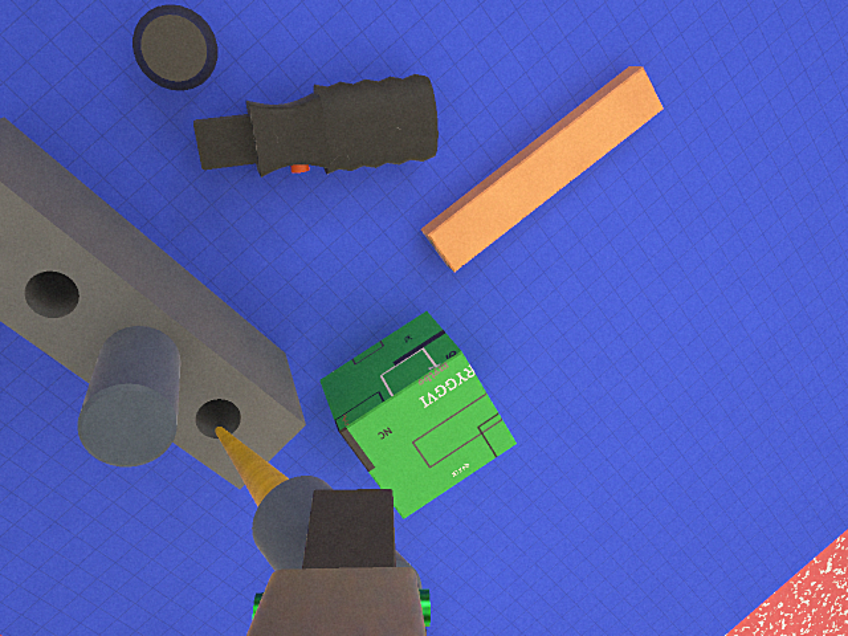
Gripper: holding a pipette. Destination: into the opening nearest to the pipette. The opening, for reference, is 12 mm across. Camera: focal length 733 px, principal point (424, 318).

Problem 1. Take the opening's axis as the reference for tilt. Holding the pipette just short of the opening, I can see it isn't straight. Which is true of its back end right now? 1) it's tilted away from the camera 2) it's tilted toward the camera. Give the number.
2

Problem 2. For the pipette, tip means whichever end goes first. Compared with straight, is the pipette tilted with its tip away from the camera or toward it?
It's tilted with its tip away from the camera.

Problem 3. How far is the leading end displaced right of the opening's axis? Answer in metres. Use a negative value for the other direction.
0.000

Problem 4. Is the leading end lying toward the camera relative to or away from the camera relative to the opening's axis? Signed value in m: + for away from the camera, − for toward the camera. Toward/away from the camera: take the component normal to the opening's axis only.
0.003

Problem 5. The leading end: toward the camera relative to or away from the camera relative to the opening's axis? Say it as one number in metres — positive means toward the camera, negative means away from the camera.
-0.003

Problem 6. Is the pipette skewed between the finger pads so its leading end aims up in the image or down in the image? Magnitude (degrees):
4 deg down

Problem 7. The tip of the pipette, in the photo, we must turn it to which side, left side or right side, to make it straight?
right

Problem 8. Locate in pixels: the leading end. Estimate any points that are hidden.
(219, 430)

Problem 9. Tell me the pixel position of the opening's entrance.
(218, 418)

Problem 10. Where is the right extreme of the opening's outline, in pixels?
(240, 416)

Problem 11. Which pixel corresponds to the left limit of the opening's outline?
(195, 420)

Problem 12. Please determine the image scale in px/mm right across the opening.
3.8

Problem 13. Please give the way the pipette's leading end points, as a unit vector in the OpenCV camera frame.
[-0.55, -0.26, 0.79]

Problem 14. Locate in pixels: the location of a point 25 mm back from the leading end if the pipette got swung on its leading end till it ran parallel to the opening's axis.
(221, 478)
